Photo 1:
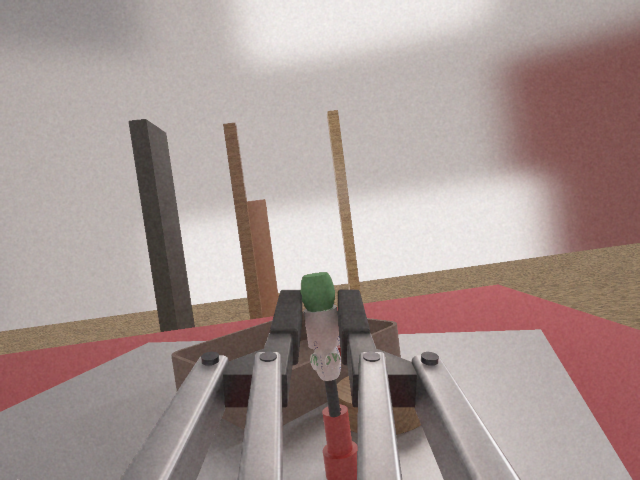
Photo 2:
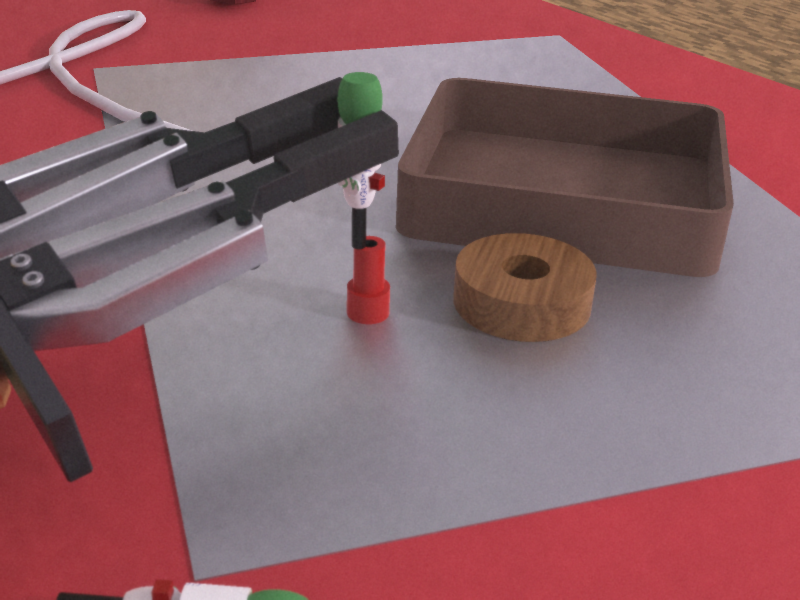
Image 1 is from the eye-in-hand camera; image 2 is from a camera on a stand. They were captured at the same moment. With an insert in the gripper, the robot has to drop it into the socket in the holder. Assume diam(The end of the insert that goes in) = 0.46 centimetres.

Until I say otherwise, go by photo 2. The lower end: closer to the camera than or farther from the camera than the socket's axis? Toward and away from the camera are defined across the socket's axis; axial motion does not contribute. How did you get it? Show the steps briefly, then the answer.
Photo 2: lower end at [358, 246], socket at [369, 243]
Photo 1: lower end at [335, 414], socket at [335, 410]
Let g be the gap along the axis, d the offset away from photo 2's camera, and s the offset to the right in photo 2
s ≈ -3.4 mm
In photo 2 it looks -0.9 mm out along the axis: 0.87 g + 0.49 d = -0.9
In photo 1 it looks -0.2 mm across the axis (right is positive): -0.81 d + 0.58 s = -0.2
Solving: g = 0.2 mm, d = -2.2 mm
So: Closer
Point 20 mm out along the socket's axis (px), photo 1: [328, 361]
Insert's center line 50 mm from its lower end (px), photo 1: [317, 288]
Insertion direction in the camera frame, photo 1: [0.13, 0.99, 0.06]
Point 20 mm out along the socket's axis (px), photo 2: [370, 186]
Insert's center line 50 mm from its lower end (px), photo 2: [360, 95]
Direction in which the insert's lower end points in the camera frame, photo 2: [-0.03, 0.85, 0.53]
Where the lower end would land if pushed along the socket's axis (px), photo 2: [358, 246]
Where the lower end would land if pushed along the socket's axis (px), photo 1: [335, 415]
